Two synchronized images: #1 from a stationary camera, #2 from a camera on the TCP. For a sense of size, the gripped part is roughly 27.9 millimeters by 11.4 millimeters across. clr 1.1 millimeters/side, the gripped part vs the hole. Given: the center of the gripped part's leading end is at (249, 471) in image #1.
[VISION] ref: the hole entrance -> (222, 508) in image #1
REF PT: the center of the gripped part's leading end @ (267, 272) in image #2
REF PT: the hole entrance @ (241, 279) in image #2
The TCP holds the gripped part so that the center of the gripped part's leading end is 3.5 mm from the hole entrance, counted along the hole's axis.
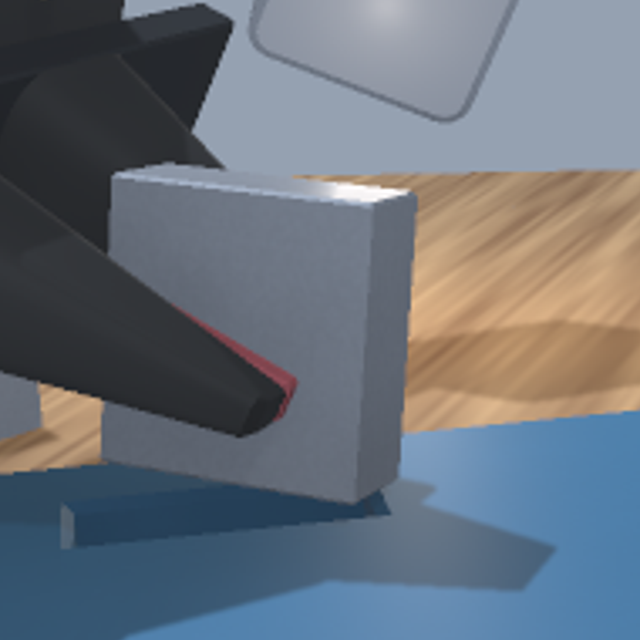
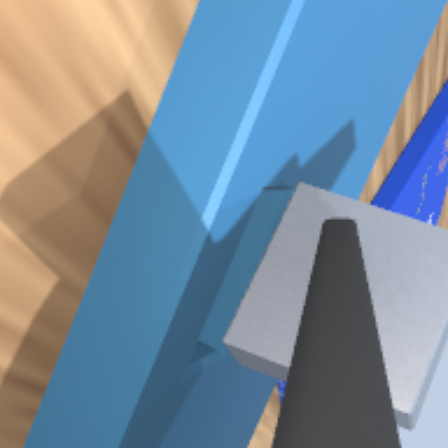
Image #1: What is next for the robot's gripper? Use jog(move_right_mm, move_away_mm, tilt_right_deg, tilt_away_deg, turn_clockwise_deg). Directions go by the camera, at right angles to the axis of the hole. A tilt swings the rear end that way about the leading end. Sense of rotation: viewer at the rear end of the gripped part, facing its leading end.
jog(-3.0, -0.2, -8, -1, -30)
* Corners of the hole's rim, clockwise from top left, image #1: (72, 504), (362, 474), (379, 512), (71, 544)
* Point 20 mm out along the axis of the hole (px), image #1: (205, 315)
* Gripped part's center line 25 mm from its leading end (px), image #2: (417, 325)
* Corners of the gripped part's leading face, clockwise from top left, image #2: (297, 181), (307, 213), (237, 363), (220, 341)
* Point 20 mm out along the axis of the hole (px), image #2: (352, 337)
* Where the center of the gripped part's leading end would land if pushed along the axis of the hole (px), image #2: (248, 262)
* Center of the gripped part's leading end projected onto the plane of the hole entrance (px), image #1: (251, 505)
